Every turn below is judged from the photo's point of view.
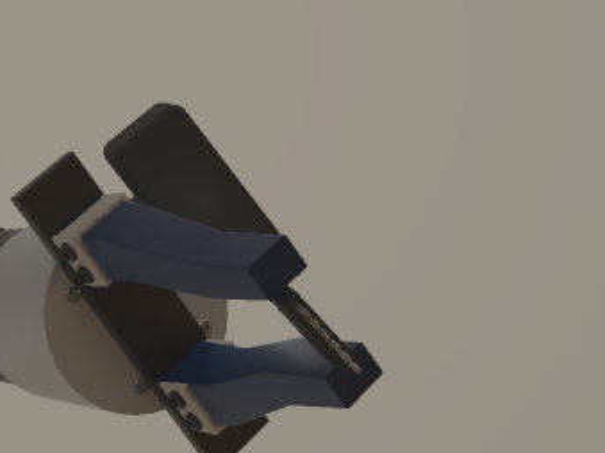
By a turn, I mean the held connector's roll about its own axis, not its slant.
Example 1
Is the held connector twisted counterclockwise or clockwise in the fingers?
counterclockwise
